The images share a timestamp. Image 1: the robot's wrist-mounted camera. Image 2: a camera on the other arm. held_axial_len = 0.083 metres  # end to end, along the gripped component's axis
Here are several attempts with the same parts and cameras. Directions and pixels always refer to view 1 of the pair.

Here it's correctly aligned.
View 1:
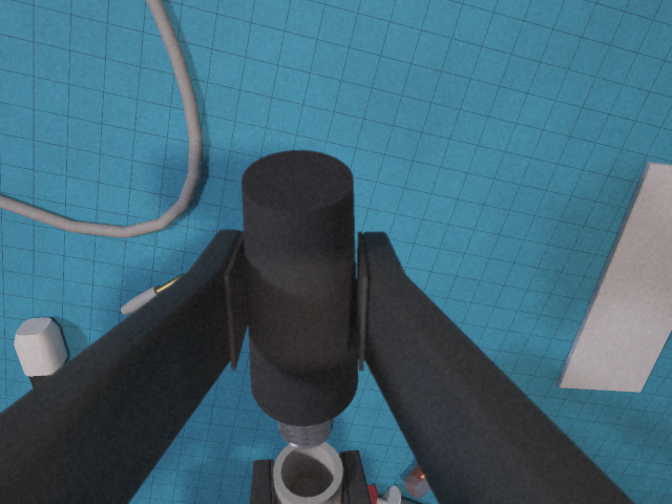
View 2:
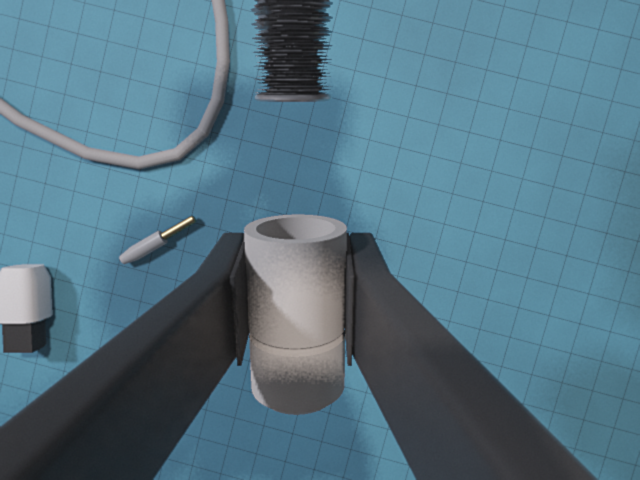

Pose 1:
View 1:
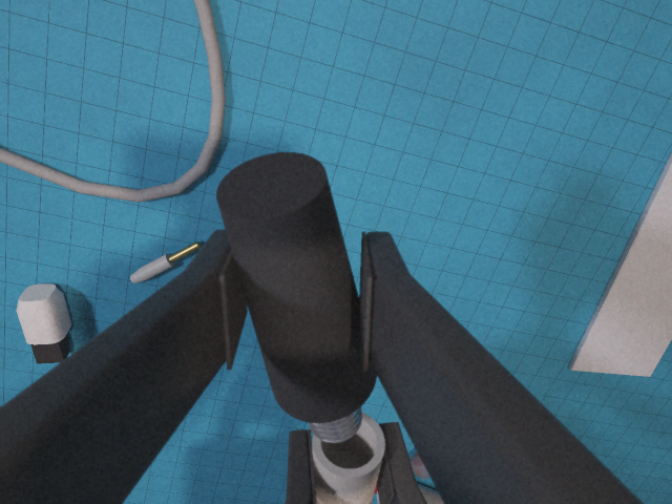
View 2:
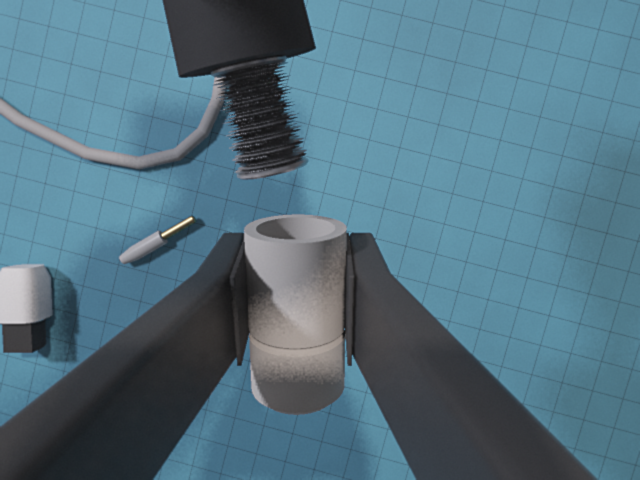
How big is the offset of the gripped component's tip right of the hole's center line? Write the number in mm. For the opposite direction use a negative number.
-5

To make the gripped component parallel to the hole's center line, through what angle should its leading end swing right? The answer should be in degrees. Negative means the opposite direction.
-12
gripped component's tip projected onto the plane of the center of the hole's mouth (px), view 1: x=333, y=440

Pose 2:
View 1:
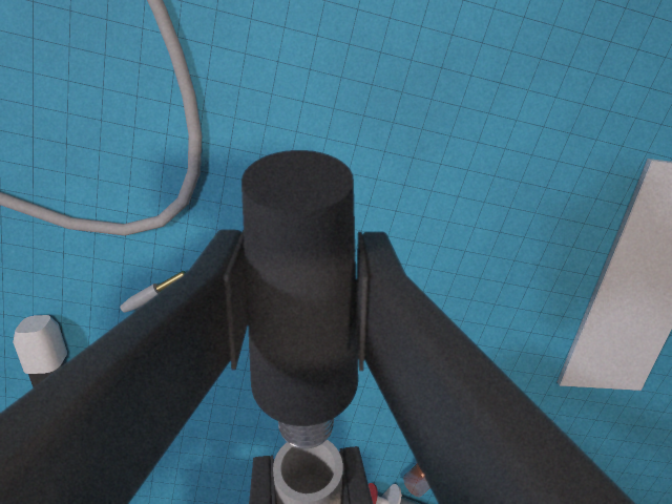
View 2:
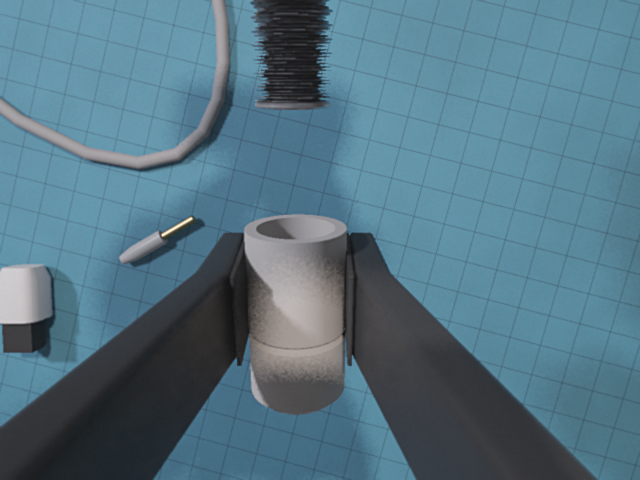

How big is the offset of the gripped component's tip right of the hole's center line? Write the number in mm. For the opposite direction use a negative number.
0

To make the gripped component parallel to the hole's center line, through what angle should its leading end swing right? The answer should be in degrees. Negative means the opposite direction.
0

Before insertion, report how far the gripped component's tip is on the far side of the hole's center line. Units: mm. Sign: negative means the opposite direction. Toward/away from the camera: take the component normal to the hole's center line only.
0
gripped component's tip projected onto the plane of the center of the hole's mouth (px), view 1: x=308, y=468

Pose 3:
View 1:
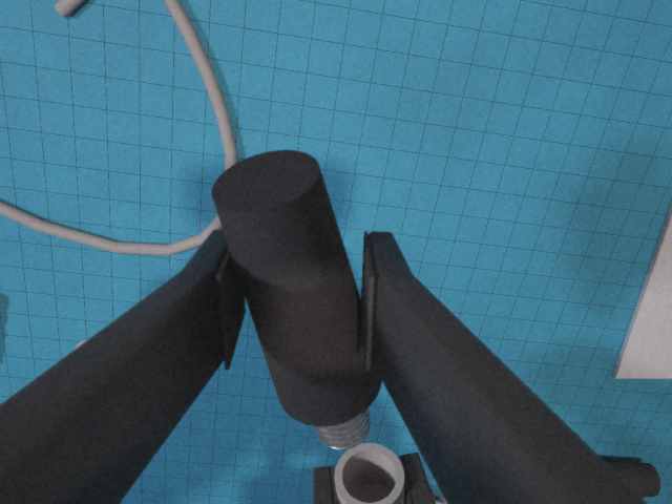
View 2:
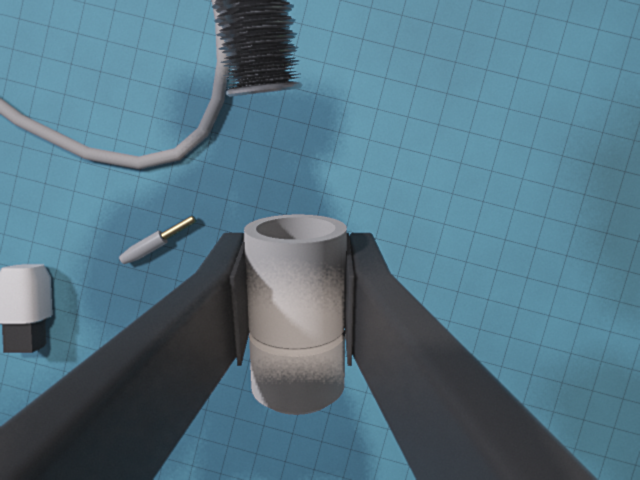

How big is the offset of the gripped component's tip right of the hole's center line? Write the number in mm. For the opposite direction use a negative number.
-6

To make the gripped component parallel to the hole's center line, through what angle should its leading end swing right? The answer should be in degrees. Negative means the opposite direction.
-6

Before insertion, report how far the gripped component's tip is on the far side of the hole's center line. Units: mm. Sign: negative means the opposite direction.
1
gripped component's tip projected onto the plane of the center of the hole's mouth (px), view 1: x=350, y=474
